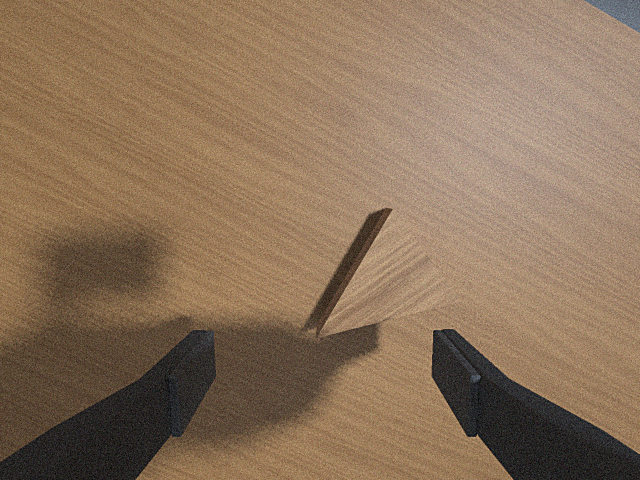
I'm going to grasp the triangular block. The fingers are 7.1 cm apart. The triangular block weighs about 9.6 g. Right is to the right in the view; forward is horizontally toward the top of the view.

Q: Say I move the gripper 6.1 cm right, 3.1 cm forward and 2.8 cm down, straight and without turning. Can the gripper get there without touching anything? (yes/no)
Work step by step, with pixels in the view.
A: Path of the gripper's tip: [323, 353] to [477, 247]
Height above the table: 3.5 cm to 0.7 cm
After 5.8 cm, a finger hits the triangular block at [349, 287].
Answer: no
